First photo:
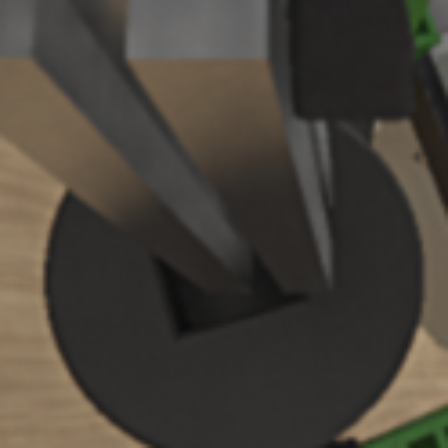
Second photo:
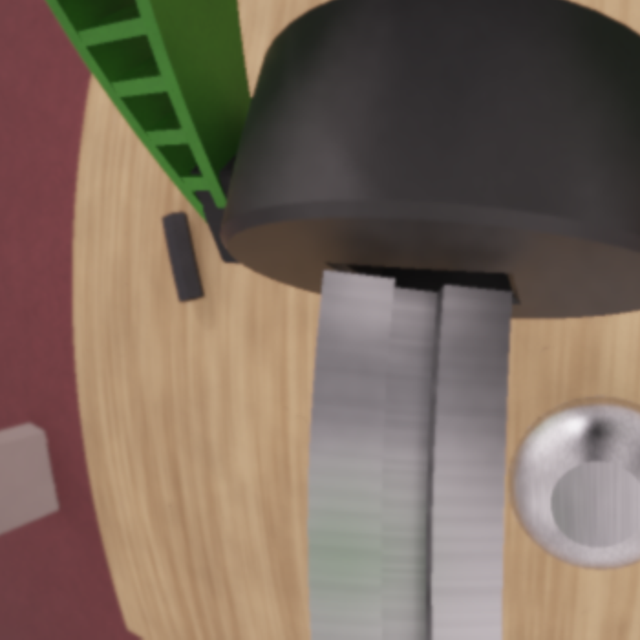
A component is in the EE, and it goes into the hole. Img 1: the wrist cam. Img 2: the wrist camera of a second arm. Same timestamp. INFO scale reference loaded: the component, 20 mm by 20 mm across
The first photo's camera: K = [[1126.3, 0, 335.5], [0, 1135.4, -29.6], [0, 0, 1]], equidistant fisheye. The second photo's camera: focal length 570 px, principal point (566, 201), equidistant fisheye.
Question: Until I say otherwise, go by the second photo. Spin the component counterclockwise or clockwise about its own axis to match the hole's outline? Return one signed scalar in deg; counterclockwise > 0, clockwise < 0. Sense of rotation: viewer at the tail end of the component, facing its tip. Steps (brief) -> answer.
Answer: Across its tip, its midline runs from (329, 285) to (492, 303)
Matched to the hole, that would run from (334, 289) to (493, 300)
So it's rolled about 18° clockwise
So: 18
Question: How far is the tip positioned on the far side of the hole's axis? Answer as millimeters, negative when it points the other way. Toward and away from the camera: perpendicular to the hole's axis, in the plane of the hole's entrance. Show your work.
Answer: Tip at (411, 295), hole at (432, 286)
Gap along the axis ≈ 2.8 mm
Pushed straight in, it lands at (413, 273)
Its miss has a component of 11.7 px toward the camera
Scale that way ≈ 1.41 px/mm
Offset = 11.7 / 1.41 = 8.3 mm
So: -8.3
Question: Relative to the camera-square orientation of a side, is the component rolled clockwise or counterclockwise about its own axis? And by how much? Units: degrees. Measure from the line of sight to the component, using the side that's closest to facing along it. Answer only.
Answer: Clockwise, 4°
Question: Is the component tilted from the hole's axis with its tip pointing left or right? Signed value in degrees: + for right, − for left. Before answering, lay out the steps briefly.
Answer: Tip at (411, 295)
30 mm back along its center line: (399, 541)
If it were straight, that would be at (399, 542)
The difference has a component of 0.5 px right
At about 8.5 px/mm, that's 0.5 / 8.5 = 0.1 mm
Its tail end leans asin(0.1 / 30) = 0° that way
So: 0
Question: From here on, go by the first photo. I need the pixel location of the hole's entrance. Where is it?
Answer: (221, 253)
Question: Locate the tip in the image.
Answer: (269, 231)
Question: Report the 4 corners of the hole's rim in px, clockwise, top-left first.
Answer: (143, 211), (264, 174), (302, 296), (178, 333)
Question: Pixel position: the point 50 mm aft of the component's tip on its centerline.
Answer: (236, 168)
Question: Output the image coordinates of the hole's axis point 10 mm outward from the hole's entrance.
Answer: (214, 245)
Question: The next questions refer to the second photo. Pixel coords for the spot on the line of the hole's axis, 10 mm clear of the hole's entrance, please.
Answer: (427, 360)
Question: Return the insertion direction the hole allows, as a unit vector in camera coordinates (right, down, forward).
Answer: [0.03, -0.94, 0.33]
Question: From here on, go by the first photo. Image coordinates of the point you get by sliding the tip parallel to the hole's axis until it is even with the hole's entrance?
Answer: (270, 234)
